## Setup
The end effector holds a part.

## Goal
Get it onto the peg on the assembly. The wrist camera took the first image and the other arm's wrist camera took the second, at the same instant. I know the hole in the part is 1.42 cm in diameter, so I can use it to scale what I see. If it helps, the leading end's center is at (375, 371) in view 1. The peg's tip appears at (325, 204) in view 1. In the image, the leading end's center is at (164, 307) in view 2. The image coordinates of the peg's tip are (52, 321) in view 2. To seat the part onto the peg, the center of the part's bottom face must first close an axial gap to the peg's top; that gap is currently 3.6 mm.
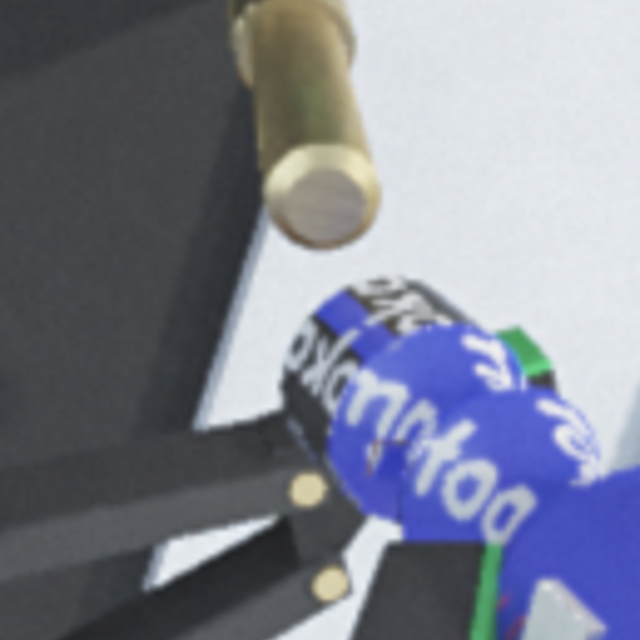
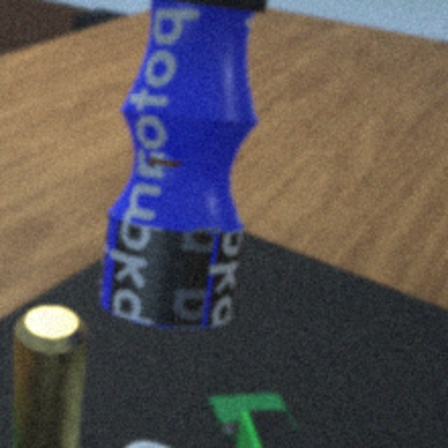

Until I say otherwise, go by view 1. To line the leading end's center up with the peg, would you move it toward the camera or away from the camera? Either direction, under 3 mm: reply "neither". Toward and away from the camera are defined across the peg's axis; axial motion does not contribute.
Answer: toward
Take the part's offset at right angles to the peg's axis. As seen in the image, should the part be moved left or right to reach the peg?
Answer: Left
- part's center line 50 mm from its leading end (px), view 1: (578, 566)
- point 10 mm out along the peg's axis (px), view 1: (331, 238)
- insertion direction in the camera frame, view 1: [-0.23, -0.37, 0.90]
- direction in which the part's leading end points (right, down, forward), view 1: [-0.51, -0.31, 0.81]
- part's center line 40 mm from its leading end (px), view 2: (194, 73)
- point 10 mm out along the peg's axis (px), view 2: (54, 274)
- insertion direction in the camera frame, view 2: [-0.06, 0.83, 0.55]
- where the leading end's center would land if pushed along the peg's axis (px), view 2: (162, 323)
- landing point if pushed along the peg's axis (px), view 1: (372, 358)
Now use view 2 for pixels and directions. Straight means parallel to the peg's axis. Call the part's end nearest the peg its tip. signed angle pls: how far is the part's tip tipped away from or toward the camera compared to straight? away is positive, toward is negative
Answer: -17°
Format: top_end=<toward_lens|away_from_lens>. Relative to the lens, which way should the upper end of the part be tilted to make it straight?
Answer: top_end=toward_lens
